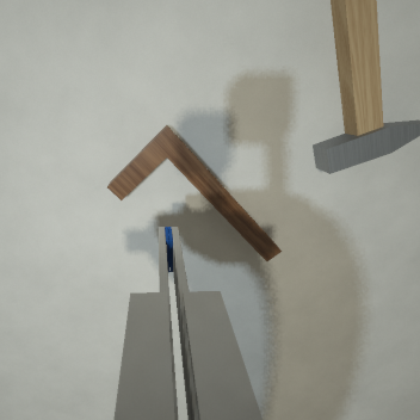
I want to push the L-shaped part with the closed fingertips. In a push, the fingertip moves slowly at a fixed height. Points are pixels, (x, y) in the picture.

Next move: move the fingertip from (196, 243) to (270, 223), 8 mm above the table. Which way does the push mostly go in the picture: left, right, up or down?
right

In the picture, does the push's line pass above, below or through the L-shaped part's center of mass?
Below it

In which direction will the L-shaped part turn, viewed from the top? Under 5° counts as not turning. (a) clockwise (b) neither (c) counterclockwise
c
